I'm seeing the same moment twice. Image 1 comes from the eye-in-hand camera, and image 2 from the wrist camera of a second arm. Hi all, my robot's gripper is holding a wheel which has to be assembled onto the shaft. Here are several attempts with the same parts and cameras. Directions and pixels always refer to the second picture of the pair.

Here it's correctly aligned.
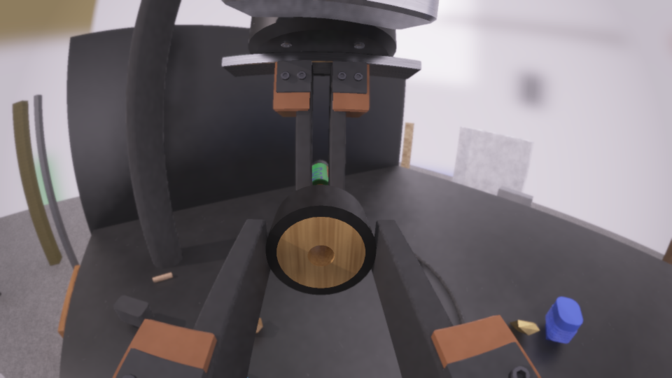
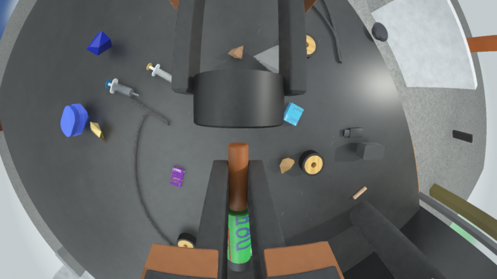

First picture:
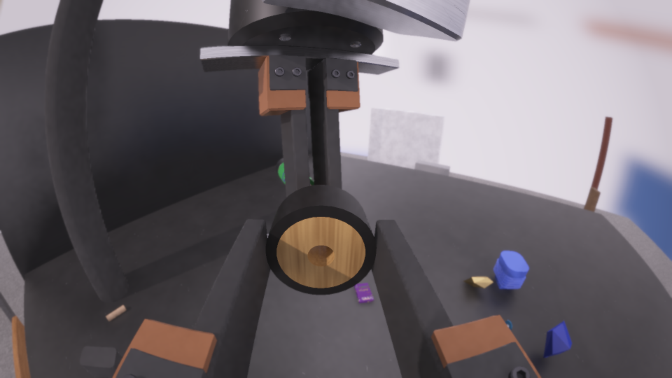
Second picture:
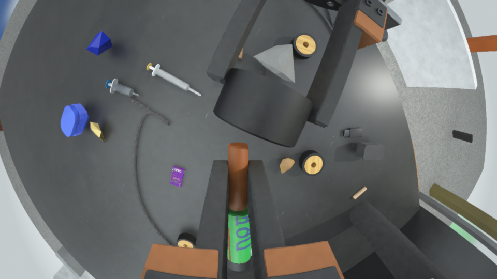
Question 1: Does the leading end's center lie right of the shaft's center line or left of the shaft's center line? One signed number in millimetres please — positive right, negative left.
+7.2

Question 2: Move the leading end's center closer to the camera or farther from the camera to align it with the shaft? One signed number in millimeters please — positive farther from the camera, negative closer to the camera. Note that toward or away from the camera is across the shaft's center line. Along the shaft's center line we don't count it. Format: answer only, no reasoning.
-0.3

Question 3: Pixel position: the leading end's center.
(254, 128)

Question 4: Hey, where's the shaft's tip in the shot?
(238, 144)

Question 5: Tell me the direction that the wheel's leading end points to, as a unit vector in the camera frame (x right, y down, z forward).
[-0.39, 0.90, 0.19]

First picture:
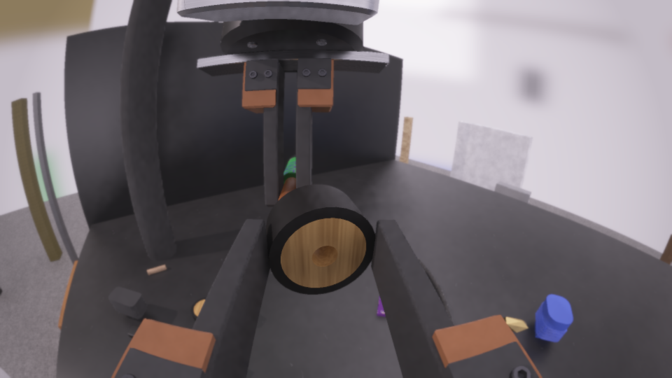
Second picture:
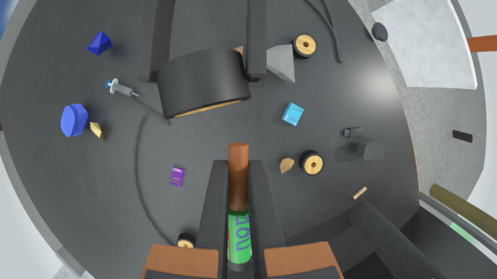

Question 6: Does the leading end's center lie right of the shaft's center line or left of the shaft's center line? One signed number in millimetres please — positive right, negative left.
-14.1

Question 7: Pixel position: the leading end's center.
(208, 108)

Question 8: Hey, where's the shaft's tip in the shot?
(238, 144)

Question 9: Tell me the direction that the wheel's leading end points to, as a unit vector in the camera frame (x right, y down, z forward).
[0.21, 0.96, 0.18]
